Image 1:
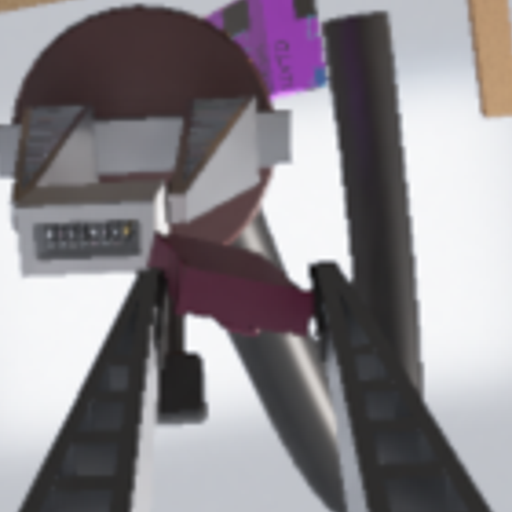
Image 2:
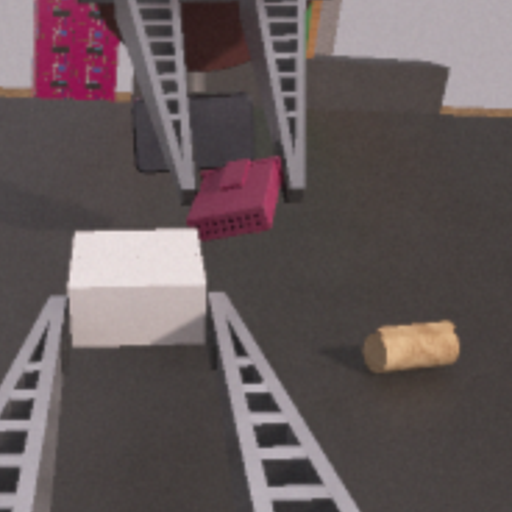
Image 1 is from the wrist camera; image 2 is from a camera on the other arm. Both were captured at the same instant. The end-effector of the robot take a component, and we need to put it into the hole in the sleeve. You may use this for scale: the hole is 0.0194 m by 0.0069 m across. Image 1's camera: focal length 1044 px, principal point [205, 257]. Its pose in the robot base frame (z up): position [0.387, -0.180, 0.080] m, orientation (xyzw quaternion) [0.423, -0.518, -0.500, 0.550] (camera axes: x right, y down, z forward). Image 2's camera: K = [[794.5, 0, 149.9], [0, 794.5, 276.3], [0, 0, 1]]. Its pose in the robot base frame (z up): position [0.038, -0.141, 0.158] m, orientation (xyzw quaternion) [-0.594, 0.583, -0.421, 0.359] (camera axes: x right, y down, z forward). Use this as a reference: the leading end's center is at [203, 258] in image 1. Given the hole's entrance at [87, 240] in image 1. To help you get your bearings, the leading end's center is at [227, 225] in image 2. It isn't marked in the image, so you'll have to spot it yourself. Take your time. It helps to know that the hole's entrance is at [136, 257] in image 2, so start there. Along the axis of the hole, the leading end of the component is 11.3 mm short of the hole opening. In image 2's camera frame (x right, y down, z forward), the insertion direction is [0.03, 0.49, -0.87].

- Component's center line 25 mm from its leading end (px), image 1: [242, 298]
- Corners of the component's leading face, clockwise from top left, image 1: [154, 229], [260, 251], [250, 287], [145, 266]
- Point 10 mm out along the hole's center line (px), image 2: [136, 237]
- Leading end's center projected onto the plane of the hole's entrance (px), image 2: [233, 247]
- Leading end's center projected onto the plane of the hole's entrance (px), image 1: [204, 244]
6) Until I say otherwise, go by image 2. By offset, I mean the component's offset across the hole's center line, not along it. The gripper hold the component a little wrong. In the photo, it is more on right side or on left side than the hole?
Right side
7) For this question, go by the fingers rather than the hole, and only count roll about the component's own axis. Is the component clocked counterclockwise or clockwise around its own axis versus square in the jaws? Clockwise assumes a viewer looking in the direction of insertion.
Clockwise
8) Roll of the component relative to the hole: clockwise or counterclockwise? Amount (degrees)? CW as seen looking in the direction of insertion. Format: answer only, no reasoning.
Clockwise, 17°
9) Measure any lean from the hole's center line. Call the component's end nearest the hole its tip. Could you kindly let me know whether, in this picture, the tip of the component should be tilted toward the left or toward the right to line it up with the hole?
The tip should be tilted toward the right.
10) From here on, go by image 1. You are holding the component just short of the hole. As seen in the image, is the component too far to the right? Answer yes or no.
Yes
